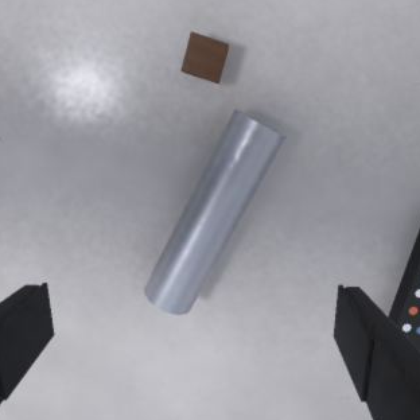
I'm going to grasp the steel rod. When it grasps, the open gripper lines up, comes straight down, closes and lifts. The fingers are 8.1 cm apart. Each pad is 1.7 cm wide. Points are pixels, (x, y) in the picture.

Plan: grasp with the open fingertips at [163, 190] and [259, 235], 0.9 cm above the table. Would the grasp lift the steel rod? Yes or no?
Yes
